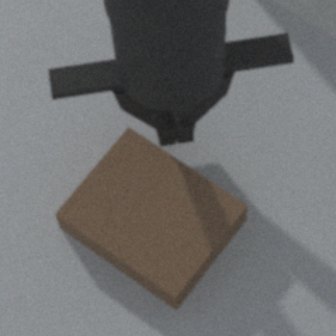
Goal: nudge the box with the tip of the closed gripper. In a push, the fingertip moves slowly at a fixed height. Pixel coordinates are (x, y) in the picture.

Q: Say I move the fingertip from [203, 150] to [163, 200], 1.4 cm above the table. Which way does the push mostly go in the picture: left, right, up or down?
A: down

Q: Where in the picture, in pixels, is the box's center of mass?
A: [152, 216]

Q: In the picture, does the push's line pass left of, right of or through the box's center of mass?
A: Through it

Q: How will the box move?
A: It slides along with almost no turn.
